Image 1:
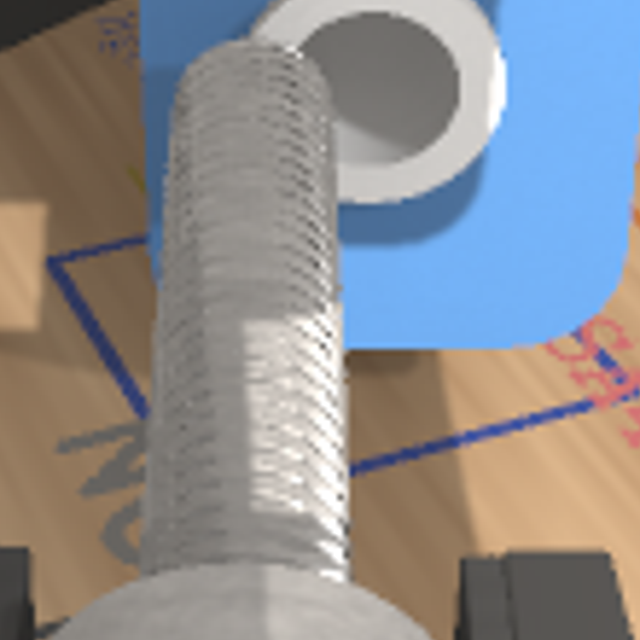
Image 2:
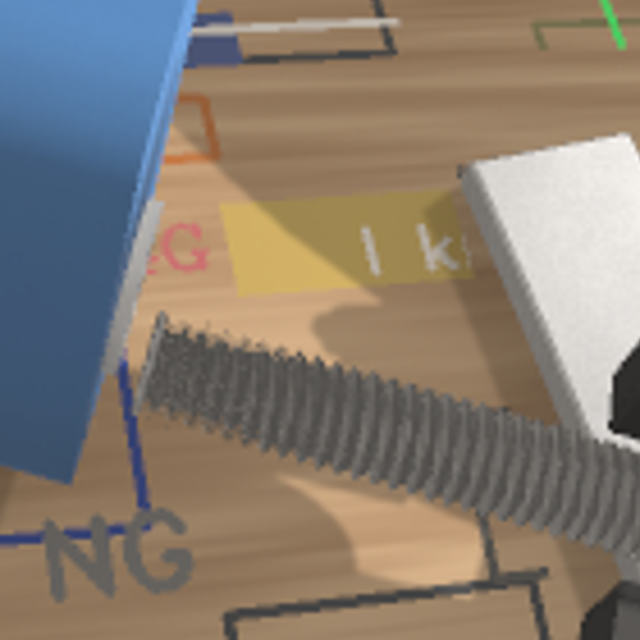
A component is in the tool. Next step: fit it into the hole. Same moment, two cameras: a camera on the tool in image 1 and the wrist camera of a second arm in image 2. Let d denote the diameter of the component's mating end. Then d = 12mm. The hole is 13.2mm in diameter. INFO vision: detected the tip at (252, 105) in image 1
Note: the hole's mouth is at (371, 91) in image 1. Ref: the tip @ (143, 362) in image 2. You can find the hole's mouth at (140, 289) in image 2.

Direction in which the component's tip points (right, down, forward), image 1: [0.03, -0.57, 0.82]
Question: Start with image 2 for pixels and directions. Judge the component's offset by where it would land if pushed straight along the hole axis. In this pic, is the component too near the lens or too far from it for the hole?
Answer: Too near
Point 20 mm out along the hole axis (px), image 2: (315, 339)
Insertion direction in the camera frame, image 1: [0.03, -0.57, 0.82]
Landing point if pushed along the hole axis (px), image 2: (120, 355)
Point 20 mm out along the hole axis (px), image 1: (381, 241)
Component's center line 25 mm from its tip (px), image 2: (368, 426)
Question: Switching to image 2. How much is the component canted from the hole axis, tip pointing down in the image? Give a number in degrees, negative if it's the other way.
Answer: 0
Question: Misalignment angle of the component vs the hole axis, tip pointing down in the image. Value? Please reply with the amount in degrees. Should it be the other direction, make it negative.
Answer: 0
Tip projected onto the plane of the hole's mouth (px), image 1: (253, 87)
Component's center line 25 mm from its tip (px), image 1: (249, 302)
